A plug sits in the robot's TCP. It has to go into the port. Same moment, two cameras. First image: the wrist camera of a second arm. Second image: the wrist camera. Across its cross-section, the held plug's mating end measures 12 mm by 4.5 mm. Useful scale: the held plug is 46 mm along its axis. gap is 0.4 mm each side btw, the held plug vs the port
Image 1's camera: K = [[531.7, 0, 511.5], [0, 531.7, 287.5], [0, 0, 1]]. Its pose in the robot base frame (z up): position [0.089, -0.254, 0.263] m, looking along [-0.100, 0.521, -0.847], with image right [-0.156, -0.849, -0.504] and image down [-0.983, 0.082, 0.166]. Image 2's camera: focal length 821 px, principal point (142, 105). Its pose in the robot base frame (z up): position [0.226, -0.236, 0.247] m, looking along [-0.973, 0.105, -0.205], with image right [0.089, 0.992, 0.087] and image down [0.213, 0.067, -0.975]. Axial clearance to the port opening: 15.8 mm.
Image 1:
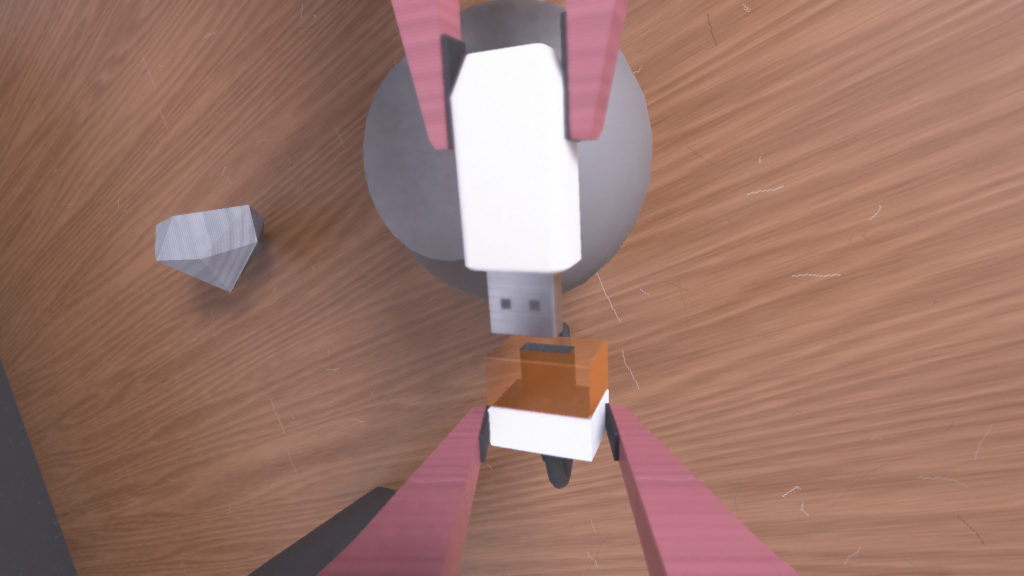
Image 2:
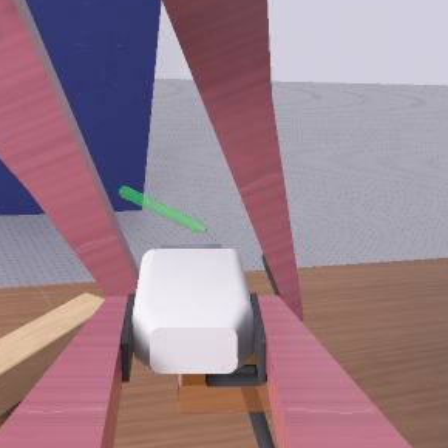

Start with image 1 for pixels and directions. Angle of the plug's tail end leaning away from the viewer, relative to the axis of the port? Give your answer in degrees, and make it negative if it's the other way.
0
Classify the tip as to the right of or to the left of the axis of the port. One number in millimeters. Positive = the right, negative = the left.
-3.9
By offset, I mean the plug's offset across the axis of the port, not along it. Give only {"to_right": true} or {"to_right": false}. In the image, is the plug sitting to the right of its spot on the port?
{"to_right": false}
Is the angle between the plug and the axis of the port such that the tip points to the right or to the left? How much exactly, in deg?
0 degrees
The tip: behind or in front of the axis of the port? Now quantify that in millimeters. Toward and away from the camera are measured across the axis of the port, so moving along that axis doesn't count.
34.1 mm in front
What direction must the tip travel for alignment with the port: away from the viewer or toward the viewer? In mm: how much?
34.1 mm away
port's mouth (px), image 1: (546, 348)
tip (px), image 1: (527, 332)
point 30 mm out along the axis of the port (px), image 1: (540, 225)
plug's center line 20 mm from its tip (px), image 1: (520, 218)
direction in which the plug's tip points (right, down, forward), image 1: [0.06, 0.97, 0.24]
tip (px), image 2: (191, 254)
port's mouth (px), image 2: (234, 375)
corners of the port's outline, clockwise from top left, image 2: (205, 364), (262, 364), (262, 386), (205, 387)
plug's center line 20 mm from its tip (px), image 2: (192, 289)
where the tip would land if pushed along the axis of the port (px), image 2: (191, 232)
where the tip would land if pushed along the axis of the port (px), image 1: (532, 414)
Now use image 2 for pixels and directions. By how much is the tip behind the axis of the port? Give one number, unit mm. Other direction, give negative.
-33.7
